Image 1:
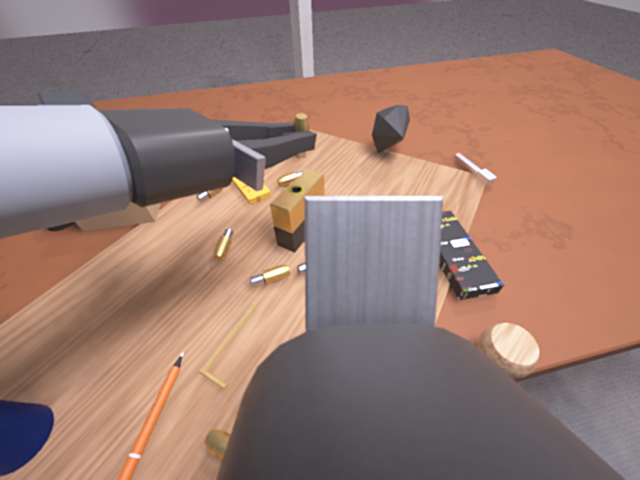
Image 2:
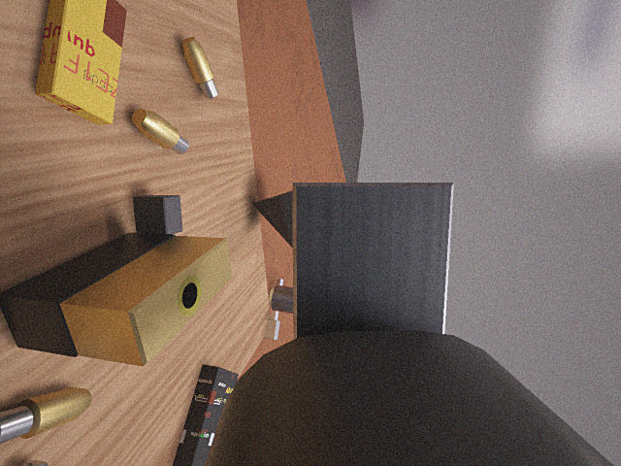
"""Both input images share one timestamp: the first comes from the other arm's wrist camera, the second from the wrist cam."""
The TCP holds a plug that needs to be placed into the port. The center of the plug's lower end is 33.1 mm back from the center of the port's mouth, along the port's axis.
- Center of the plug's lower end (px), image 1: (300, 157)
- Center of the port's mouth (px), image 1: (296, 189)
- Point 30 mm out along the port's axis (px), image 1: (293, 163)
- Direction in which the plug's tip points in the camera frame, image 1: [-0.08, 0.65, 0.75]
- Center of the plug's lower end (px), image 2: (271, 297)
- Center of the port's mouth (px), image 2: (190, 295)
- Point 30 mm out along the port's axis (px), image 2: (256, 302)
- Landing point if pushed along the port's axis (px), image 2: (201, 290)
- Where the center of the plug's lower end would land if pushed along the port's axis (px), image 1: (302, 185)

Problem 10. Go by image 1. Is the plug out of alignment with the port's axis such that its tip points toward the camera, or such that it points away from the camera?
Away

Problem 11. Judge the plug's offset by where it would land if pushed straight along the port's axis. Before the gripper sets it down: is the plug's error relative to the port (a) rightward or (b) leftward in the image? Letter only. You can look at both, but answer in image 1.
a

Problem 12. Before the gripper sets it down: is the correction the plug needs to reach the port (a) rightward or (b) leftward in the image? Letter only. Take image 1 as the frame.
b

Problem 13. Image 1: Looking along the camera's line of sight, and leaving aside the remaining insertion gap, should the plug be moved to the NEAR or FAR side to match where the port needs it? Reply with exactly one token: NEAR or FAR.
NEAR

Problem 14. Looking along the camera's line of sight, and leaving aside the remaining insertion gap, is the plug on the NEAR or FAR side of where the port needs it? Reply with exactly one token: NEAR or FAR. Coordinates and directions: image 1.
FAR

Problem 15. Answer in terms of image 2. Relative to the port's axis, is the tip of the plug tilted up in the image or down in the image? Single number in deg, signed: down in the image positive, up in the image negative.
-4
